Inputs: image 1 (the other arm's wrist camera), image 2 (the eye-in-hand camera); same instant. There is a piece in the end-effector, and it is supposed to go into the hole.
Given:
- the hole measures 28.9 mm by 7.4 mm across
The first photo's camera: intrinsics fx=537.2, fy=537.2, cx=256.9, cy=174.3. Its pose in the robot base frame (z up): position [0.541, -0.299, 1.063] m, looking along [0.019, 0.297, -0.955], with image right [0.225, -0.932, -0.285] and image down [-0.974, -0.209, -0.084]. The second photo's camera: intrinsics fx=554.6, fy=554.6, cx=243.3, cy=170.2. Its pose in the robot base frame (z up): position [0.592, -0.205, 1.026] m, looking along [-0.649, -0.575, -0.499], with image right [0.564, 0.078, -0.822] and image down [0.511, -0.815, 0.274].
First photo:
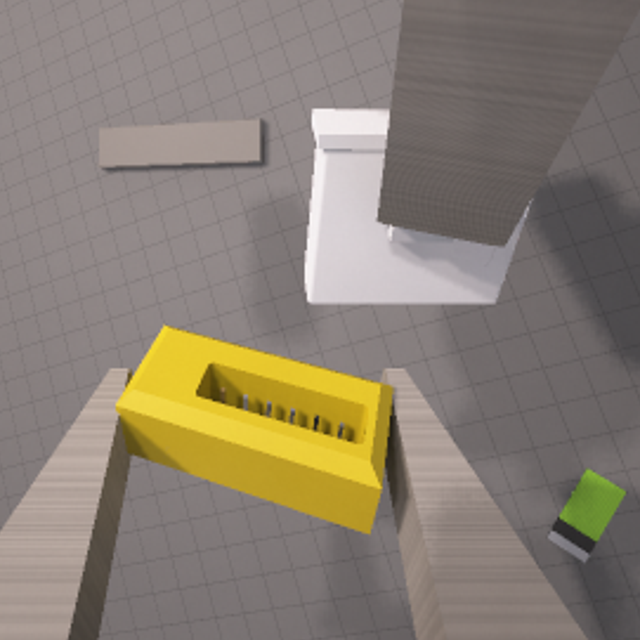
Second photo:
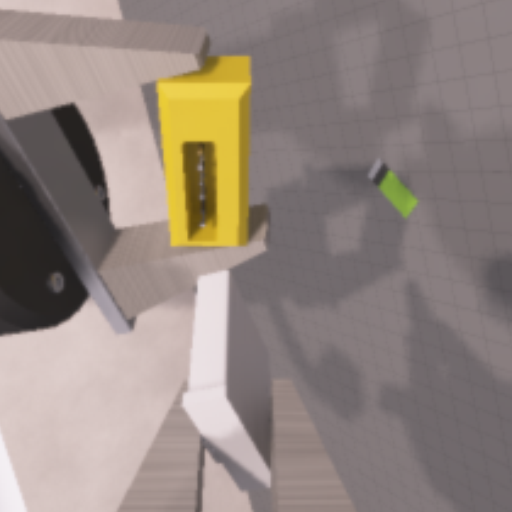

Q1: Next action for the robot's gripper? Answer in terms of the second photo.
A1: Turn the piece 19 degrees clockwise, as seen from its tail end. Move the piece 0.009 m left and 0.015 m toward the camera. Then slide it straight in.
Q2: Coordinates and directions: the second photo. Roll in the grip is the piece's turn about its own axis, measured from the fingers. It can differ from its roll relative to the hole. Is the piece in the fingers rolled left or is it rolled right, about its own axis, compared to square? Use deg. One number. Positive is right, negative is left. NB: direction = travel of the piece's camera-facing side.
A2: -19
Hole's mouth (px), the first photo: [281, 400]
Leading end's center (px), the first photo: [397, 289]
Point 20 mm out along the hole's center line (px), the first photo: [287, 316]
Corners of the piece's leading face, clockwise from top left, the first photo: [303, 273], [480, 274], [496, 305], [307, 304]
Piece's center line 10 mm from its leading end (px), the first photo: [408, 237]
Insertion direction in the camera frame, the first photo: [-0.02, 0.85, 0.52]
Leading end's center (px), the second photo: [235, 317]
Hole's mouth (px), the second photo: [201, 194]
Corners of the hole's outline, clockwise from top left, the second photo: [181, 141], [216, 141], [218, 241], [187, 241]
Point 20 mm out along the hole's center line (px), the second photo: [194, 256]
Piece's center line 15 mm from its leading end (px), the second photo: [234, 379]
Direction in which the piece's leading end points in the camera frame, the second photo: [0.00, -0.58, 0.82]
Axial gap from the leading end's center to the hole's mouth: 0.023 m
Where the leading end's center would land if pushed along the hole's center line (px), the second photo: [236, 243]
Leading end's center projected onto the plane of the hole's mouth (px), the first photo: [376, 385]
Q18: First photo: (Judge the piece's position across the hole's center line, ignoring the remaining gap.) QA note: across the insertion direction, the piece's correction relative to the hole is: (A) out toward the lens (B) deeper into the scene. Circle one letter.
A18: A
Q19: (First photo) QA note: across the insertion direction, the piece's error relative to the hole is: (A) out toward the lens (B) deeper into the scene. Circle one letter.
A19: B
